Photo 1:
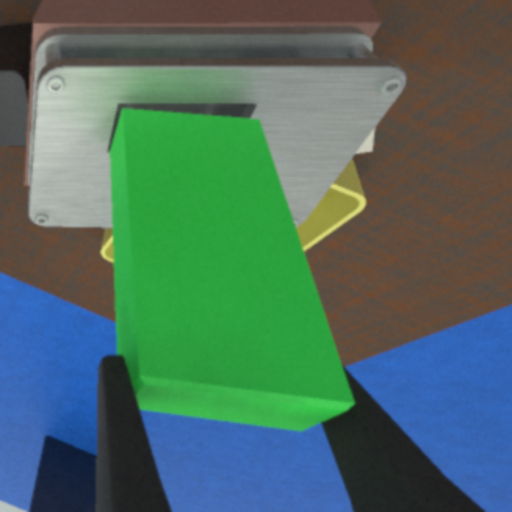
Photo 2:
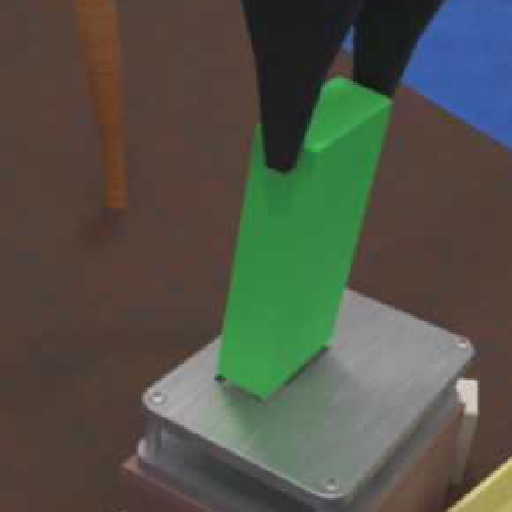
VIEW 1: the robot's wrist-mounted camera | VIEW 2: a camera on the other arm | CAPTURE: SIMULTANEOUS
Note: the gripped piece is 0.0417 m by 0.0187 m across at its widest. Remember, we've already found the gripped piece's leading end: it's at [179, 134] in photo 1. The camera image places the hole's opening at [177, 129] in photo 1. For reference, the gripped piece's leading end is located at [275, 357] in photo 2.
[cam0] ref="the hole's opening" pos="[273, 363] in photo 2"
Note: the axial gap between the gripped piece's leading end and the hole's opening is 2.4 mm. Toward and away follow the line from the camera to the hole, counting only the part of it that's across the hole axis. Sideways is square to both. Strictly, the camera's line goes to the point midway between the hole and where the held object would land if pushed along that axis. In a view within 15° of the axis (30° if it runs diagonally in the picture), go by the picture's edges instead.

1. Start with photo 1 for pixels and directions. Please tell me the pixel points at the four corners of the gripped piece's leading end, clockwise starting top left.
[125, 109], [252, 119], [230, 157], [113, 147]
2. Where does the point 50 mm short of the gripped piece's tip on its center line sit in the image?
[201, 258]
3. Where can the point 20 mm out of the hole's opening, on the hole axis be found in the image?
[192, 169]
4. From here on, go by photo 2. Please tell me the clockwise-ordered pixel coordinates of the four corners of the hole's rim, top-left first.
[212, 379], [280, 325], [331, 348], [266, 405]
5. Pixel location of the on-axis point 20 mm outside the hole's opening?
[283, 311]
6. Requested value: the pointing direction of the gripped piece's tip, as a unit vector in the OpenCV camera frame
[-0.15, 0.72, 0.67]
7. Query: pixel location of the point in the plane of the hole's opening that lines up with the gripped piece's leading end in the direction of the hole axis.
[274, 363]
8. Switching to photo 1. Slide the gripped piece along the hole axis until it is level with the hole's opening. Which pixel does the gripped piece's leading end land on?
[178, 129]
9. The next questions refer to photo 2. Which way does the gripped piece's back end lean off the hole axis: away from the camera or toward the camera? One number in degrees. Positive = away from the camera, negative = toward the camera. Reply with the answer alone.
-6
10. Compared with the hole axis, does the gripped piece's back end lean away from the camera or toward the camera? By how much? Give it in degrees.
toward, 6°
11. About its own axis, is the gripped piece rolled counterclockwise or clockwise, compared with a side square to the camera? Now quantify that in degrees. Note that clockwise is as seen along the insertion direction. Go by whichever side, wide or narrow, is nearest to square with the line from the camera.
clockwise, 26°
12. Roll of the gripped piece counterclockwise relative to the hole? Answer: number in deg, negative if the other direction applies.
-1
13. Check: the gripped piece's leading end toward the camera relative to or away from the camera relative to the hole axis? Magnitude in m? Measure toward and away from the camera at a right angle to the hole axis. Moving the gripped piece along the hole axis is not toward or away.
0.0000 m
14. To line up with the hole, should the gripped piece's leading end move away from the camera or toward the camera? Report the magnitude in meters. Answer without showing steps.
0.0000 m
